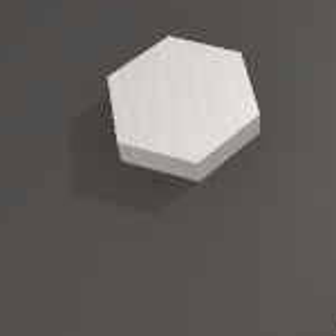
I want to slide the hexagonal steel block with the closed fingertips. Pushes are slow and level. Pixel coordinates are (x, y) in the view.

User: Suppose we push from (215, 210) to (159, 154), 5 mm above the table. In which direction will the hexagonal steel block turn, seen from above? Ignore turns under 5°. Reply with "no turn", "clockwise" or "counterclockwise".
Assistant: clockwise
